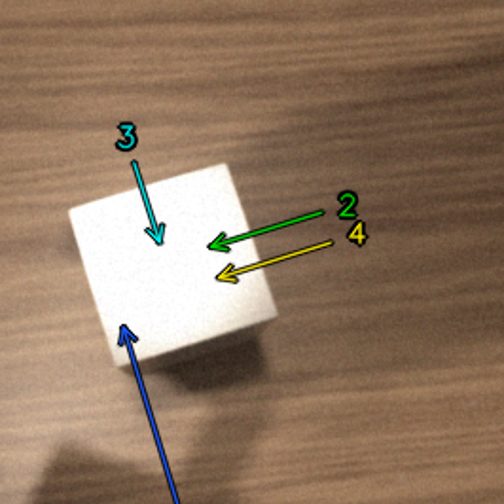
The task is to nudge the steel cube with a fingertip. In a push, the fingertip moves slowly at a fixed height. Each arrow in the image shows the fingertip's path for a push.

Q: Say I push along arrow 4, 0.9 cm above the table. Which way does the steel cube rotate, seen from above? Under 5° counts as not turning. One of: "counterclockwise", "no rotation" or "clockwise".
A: no rotation
